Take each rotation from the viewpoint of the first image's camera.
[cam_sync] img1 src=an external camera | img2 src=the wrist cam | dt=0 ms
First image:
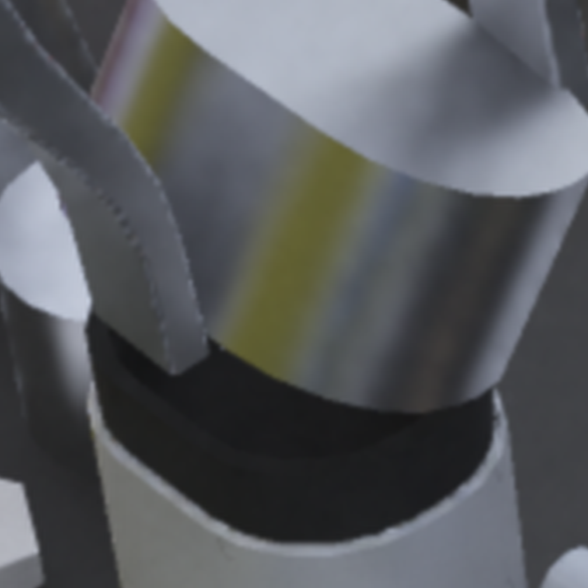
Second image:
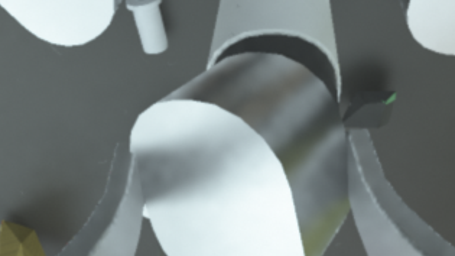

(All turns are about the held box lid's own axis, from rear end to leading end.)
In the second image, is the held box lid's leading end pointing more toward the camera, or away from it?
Away
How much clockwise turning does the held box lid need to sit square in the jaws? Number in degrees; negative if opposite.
11.3
